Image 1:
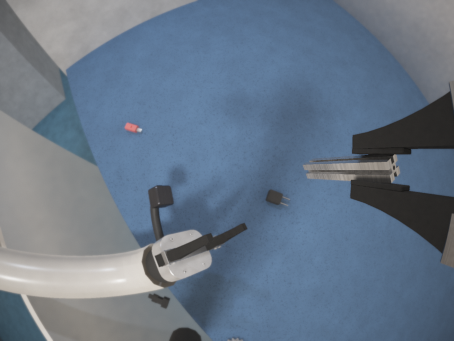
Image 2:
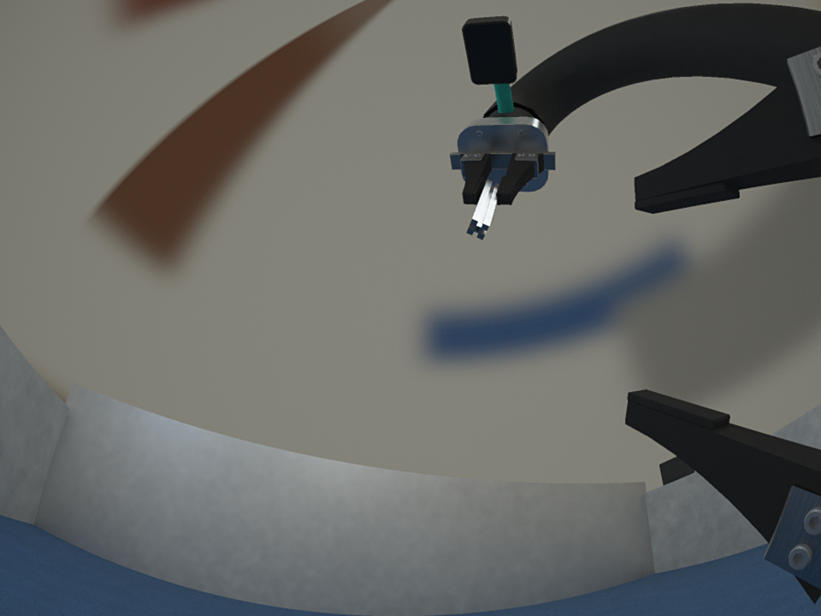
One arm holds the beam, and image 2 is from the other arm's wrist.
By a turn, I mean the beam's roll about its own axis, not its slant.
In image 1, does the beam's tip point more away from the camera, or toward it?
away

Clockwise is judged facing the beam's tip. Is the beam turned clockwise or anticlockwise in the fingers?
clockwise
